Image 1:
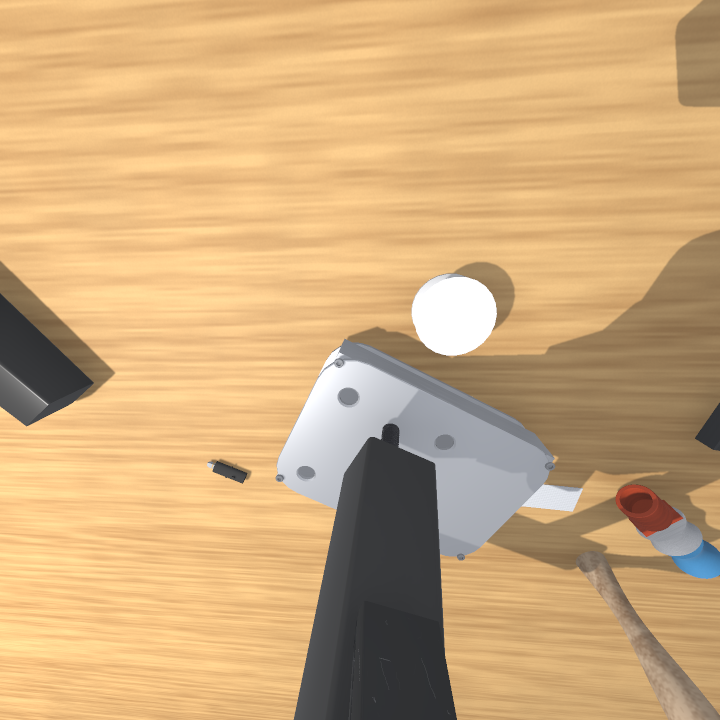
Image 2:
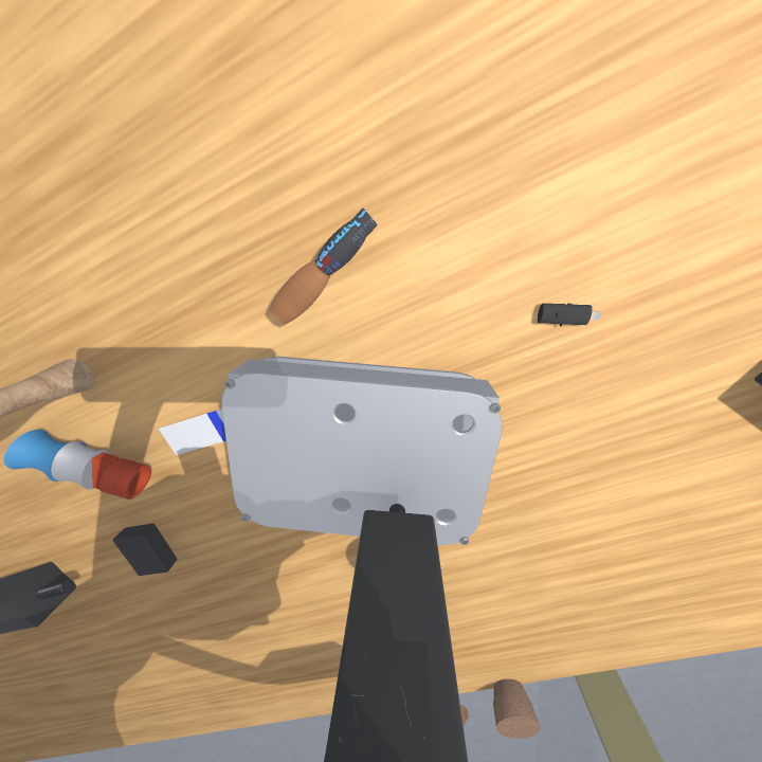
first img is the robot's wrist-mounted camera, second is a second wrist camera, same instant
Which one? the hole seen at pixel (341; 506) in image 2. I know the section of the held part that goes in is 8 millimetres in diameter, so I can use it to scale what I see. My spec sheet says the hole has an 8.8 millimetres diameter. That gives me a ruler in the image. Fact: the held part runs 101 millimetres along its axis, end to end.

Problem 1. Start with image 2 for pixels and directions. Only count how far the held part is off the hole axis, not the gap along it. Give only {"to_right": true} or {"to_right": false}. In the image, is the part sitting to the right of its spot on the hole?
{"to_right": true}

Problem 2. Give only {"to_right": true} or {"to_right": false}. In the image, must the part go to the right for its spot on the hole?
{"to_right": false}

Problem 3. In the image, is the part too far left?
No

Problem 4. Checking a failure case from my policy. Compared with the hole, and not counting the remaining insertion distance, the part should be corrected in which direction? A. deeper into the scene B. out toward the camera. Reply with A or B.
A

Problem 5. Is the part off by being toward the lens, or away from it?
Toward the lens, 5.0 mm.

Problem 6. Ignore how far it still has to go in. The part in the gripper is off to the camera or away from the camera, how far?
To the camera, 5.0 mm.

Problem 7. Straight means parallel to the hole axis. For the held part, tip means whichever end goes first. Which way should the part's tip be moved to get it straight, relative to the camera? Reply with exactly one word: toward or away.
toward

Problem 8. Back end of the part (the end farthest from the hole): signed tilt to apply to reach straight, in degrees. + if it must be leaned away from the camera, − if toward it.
11.2°
